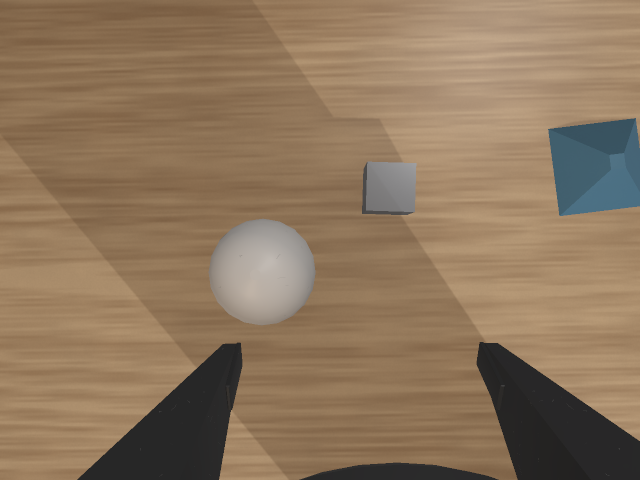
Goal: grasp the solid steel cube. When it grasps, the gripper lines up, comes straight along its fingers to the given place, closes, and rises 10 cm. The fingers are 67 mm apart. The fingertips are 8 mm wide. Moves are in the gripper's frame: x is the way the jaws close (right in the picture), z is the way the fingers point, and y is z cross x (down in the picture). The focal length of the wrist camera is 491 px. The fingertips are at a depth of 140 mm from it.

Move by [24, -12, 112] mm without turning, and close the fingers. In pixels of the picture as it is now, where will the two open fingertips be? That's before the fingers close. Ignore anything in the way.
[324, 189] and [463, 188]

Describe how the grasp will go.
It's held firmly, and lifts cleanly.
